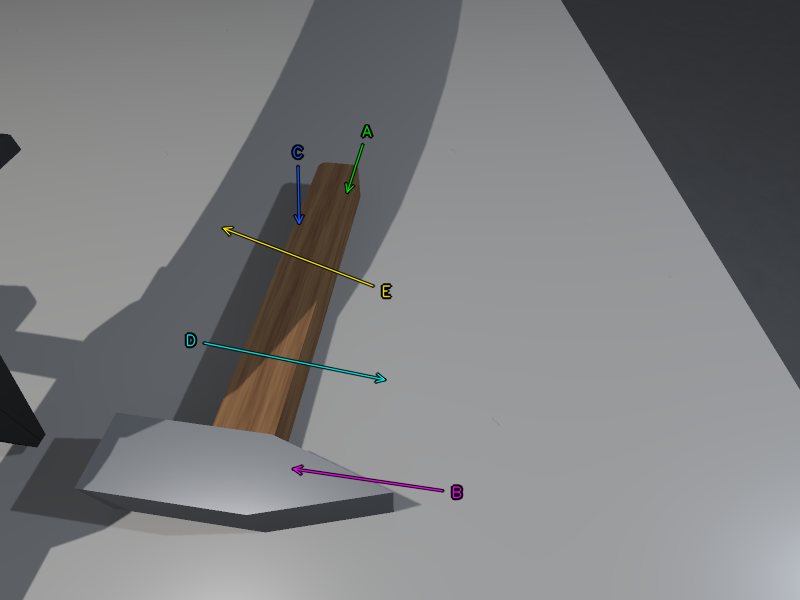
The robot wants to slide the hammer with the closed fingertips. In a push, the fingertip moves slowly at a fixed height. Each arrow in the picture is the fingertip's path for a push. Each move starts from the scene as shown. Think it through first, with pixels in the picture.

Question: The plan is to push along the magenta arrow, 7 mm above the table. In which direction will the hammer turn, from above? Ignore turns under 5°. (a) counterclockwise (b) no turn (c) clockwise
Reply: Center of mass: (233, 452)
Path: (442, 490) to (293, 468)
Looking along the push, its line passes 1 mm left of the center of mass.
The fingertip meets that side 74° from head-on, so it slides along it, and the force ends up left of the center of mass.
That turns it clockwise.
Answer: c

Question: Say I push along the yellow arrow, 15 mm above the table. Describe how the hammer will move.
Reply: Center of mass: (233, 452)
Path: (373, 286) to (223, 228)
Looking along the push, its line passes 84 mm right of the center of mass.
Pushing on the right turns it counterclockwise.
Answer: It slides, and turns counterclockwise by about 30° (seen from above).
